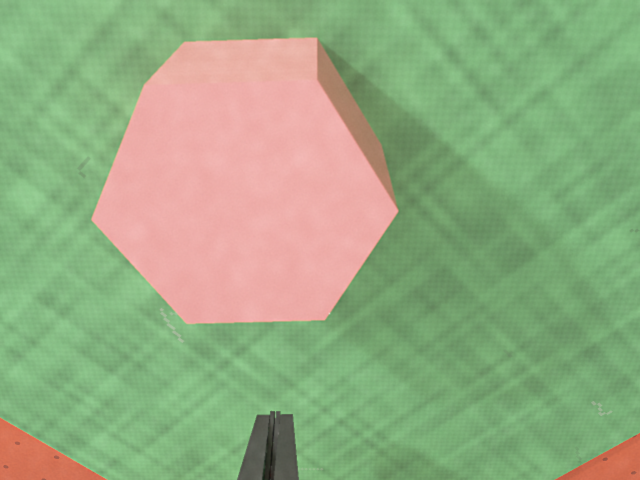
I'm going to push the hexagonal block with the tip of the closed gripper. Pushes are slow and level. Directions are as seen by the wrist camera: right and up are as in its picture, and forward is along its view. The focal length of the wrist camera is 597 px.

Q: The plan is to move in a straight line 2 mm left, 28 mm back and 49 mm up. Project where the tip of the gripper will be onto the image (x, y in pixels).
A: (254, 214)

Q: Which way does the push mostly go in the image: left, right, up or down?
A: up

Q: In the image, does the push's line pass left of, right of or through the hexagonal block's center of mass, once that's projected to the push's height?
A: Through it

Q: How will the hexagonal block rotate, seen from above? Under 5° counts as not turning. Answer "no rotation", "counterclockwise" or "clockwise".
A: no rotation
